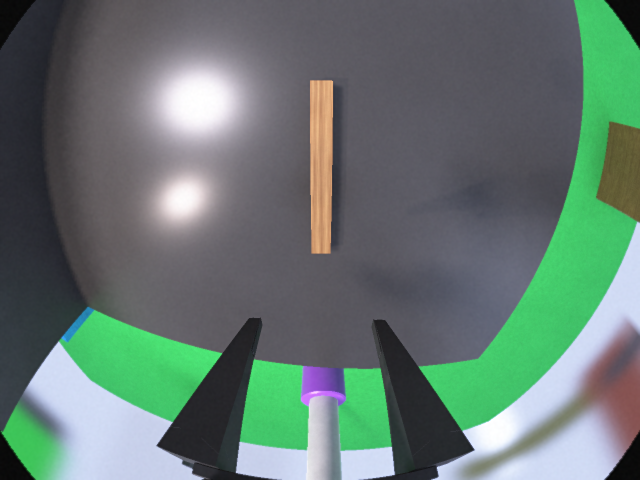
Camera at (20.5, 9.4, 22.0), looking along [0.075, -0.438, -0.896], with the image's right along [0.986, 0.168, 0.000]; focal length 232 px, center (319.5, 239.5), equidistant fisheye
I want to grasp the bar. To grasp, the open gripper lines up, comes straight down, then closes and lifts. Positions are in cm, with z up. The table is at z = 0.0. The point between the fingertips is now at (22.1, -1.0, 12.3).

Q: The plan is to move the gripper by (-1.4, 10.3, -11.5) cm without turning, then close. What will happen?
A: It's held firmly, and lifts cleanly.

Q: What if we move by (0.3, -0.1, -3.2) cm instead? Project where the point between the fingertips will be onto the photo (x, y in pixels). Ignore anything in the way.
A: (321, 293)

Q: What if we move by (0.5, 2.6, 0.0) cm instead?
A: (333, 292)

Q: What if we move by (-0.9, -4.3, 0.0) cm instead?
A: (295, 360)

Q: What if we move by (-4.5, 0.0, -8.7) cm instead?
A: (269, 245)

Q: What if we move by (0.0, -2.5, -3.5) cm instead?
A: (312, 312)

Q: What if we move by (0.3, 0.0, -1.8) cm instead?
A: (321, 304)

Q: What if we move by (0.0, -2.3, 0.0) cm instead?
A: (311, 345)

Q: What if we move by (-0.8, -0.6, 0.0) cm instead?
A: (303, 329)
